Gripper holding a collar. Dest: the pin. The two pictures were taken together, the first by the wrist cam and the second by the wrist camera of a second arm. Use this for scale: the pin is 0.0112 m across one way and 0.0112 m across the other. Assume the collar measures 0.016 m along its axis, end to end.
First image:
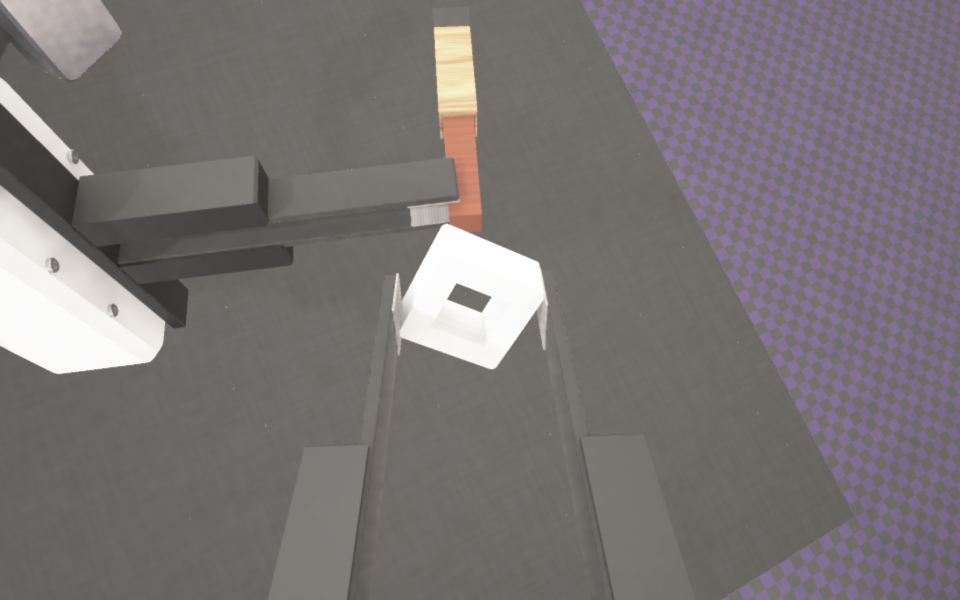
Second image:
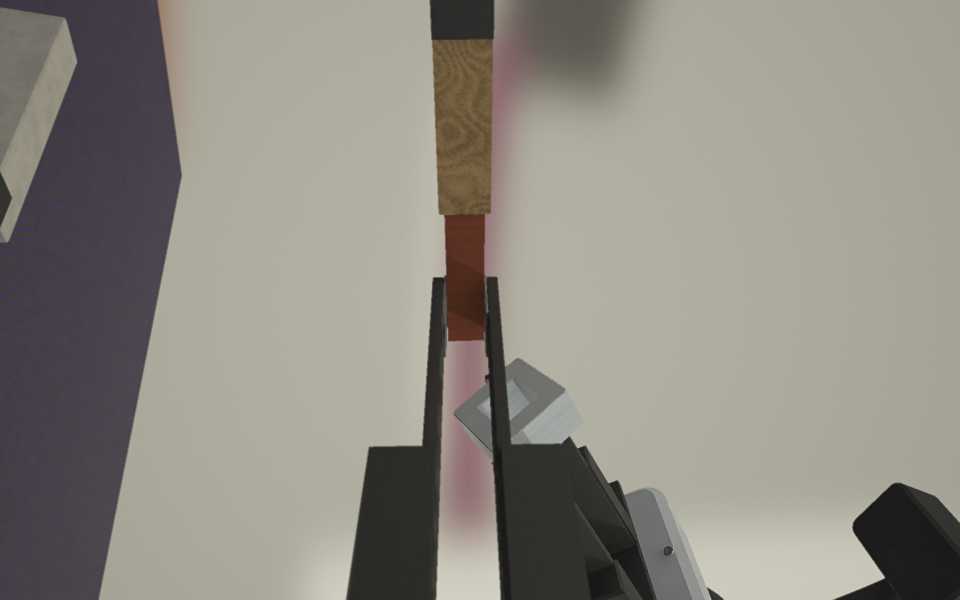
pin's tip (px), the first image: (465, 223)
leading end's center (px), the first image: (469, 283)
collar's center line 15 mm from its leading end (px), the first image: (470, 313)
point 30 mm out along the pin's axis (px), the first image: (471, 301)
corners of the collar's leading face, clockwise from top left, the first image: (444, 222), (540, 263), (491, 336), (400, 303)
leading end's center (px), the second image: (506, 401)
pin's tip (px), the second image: (465, 330)
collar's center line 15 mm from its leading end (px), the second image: (525, 429)
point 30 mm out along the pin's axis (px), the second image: (466, 400)
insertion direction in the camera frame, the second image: [0.00, -0.84, -0.55]
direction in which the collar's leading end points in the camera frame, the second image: [-0.46, -0.74, -0.48]
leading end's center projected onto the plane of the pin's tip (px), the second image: (509, 329)
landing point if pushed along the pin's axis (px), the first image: (463, 200)

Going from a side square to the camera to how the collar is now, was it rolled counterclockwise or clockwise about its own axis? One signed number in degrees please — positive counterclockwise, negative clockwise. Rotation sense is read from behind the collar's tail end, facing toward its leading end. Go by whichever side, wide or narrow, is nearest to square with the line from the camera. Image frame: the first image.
-28

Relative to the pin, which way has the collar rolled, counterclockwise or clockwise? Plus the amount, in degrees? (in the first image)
clockwise, 28°

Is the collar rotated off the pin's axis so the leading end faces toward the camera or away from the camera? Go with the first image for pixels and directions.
away

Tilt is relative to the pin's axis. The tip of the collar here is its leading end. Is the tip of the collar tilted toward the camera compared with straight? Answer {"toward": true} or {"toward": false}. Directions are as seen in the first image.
{"toward": false}

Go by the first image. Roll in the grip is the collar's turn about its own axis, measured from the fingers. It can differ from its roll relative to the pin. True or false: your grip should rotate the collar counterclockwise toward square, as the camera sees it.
True

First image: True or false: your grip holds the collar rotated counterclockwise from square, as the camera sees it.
False

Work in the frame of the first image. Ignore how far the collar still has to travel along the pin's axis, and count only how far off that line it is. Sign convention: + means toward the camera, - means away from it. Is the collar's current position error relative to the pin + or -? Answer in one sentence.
The error is +.

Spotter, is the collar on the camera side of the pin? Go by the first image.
Yes

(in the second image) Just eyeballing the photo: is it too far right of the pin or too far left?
It's too far right.

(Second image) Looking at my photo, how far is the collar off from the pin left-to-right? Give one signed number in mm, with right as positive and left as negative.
+14 mm
